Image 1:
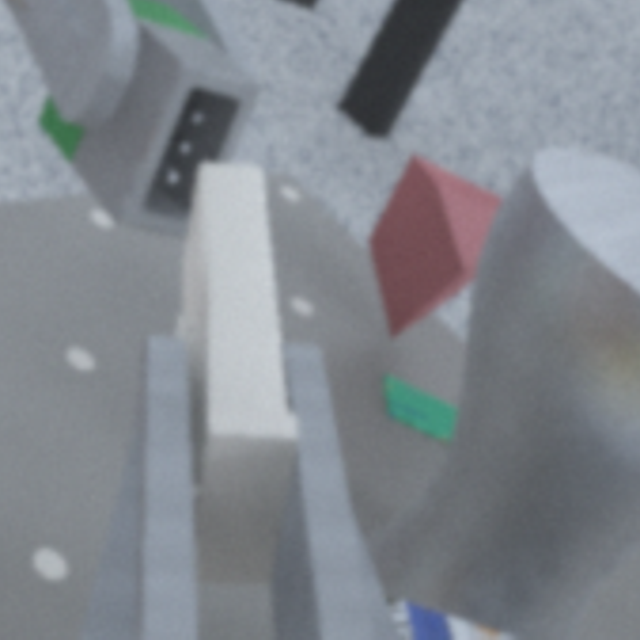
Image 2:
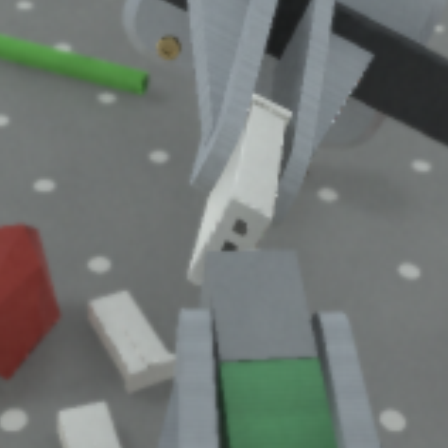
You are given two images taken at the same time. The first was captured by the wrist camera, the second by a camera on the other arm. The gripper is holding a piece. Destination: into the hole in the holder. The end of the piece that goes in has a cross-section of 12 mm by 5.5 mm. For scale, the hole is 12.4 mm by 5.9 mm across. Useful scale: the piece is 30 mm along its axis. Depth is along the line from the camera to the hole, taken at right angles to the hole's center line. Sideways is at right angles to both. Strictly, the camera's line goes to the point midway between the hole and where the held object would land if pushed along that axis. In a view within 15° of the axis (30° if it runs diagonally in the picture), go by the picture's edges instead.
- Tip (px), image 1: x=221, y=219
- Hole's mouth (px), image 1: x=191, y=154
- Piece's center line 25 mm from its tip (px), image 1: x=236, y=456
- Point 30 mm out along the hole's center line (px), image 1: x=352, y=322
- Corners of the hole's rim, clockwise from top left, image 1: x=191, y=84, x=243, y=99, x=192, y=223, x=139, y=210
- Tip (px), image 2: x=229, y=249
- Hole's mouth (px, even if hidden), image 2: x=241, y=299
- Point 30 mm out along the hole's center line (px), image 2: x=212, y=105
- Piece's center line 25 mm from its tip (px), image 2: x=248, y=155
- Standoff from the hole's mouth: 8.6 mm
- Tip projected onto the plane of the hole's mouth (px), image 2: x=238, y=313
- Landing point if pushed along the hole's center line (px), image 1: x=183, y=177
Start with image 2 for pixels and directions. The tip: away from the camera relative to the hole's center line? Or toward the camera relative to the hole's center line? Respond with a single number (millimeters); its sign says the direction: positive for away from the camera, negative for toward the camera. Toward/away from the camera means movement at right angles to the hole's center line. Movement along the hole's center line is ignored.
2.2
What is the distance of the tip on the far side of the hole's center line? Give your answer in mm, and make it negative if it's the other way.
2.2
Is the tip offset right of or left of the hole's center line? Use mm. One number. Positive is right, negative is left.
-0.5
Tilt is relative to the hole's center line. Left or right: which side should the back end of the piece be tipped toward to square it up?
Left
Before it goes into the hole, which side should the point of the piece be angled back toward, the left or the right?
It should be angled back toward the right.
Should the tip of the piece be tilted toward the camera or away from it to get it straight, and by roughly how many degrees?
Away from the camera, 22°
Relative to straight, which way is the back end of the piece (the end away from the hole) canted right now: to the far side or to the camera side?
Far side
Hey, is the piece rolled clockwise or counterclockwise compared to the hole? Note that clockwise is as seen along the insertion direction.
Counterclockwise
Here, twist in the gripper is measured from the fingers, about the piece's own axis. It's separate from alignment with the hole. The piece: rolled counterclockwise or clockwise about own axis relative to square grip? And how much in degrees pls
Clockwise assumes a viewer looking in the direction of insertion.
0°
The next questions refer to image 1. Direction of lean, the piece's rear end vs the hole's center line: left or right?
Left
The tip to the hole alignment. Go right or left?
Right
